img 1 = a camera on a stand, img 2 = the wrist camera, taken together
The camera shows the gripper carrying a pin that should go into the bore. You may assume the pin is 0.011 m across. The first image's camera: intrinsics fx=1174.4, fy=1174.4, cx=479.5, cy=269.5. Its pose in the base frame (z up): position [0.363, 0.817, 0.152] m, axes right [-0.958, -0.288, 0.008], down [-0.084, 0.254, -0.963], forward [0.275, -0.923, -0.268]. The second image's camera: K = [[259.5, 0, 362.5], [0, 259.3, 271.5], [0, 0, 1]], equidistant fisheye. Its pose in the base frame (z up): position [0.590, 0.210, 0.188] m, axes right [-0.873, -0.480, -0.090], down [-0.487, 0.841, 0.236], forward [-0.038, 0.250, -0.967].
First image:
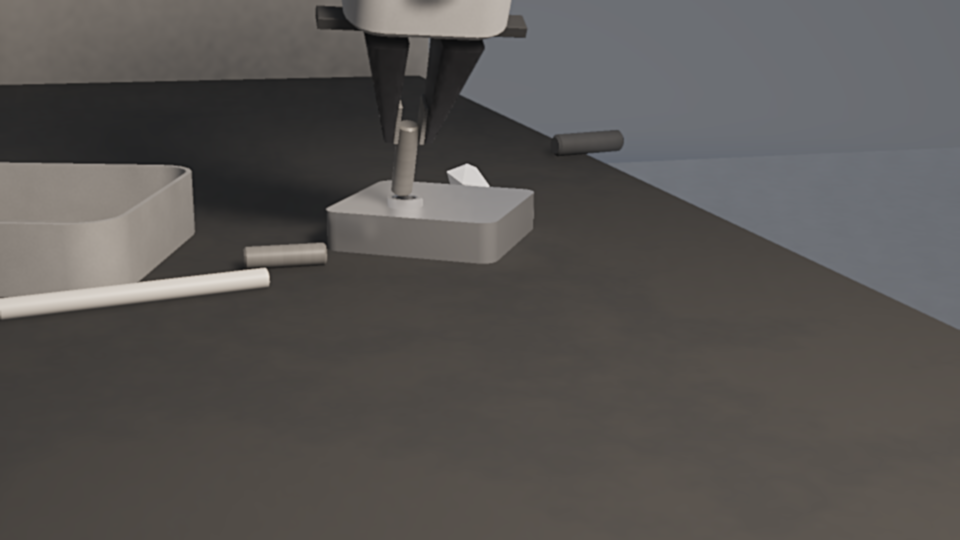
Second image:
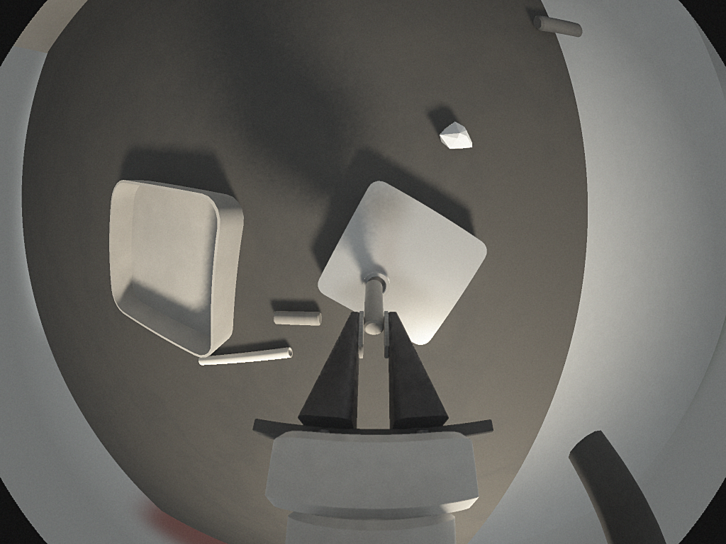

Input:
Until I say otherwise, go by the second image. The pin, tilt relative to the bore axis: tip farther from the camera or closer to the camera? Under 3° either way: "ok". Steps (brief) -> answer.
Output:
If it were straight, the pin would be seen about 17° from end-on
It's seen about 36° from end-on
Its rear end leans 36 - 17 = 19° farther from the camera, so its tip points closer to the camera
Answer: Closer

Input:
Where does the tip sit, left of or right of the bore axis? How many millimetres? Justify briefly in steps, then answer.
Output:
Tip at (373, 285), bore at (376, 286)
Gap along the axis ≈ 2.5 mm
Pushed straight in, it lands at (373, 284)
Its miss has a component of 2.6 px left
Scale that way ≈ 1.52 px/mm
Offset = 2.6 / 1.52 = 1.7 mm
Answer: 1.7 mm left

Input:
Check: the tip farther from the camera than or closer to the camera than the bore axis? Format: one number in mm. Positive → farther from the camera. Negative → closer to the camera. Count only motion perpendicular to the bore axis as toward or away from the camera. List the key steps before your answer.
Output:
The second image: tip at (373, 285), bore at (376, 286)
The first image: tip at (401, 192), bore at (404, 197)
Let g be the gap along the axis, d the offset away from the second image's camera, and s the offset to the right in the second image
s ≈ -1.7 mm
In the second image it looks 0.0 mm out along the axis: 0.29 g + 0.96 d + 0.02 s = 0.0
In the first image it looks 2.6 mm out along the axis: 0.98 g - 0.21 d = 2.6
Solving: g = 2.5 mm, d = -0.7 mm
Answer: -0.7

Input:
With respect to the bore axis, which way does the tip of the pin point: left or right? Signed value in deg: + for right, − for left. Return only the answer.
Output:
-6
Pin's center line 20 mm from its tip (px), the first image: (405, 158)
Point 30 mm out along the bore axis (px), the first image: (404, 139)
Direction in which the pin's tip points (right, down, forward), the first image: [-0.13, 0.83, 0.54]
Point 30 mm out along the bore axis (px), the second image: (374, 302)
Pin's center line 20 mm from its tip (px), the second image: (373, 305)
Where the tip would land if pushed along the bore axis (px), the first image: (401, 196)

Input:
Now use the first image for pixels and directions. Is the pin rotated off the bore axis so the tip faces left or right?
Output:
Left

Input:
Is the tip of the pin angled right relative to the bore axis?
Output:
No
